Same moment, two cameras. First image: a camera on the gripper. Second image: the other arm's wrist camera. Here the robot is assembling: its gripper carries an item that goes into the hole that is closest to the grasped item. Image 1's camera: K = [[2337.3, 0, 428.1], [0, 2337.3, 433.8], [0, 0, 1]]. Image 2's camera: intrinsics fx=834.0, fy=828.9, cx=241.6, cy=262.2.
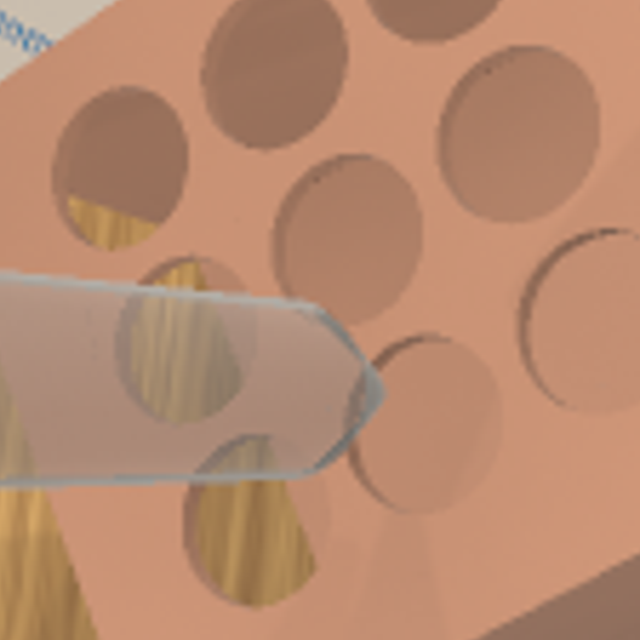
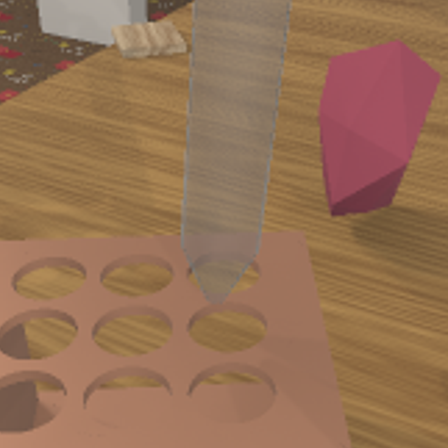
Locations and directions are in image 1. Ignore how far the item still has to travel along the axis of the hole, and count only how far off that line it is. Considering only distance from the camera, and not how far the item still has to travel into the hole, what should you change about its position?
Move it closer to the camera
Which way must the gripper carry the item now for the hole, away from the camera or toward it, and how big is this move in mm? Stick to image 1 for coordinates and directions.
Toward the camera, 2.0 mm.
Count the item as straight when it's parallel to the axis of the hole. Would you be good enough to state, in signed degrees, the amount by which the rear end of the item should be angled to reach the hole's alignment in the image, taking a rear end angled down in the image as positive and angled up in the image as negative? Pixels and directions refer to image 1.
-6°
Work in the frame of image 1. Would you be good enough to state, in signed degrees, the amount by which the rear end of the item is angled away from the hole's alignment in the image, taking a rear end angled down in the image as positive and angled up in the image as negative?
+6°
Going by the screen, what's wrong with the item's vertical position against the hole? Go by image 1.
It's high
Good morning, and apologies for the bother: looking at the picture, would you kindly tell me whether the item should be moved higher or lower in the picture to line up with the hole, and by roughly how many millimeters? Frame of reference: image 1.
Lower, by 1.7 mm
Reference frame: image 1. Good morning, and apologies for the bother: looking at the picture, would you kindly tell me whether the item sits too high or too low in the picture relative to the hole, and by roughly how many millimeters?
Too high, by 1.7 mm
